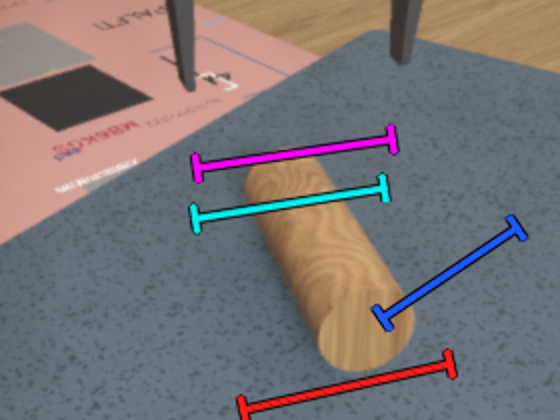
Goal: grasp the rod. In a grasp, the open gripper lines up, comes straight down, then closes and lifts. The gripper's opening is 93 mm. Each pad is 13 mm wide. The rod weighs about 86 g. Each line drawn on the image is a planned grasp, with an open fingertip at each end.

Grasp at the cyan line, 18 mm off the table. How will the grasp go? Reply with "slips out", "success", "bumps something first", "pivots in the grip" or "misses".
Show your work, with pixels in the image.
Open fingertips: (195, 218) and (384, 188)
Way in: clear.
The fingers overlap it by 21 mm from their tips.
Width at the pads: 39 mm
Once gripped, the pads press on it head-on.
Weight: about 86 g
Center of mass: (321, 250), 45 mm horizontally from the middle of where it's gripped
The pads can hold that.
Answer: success
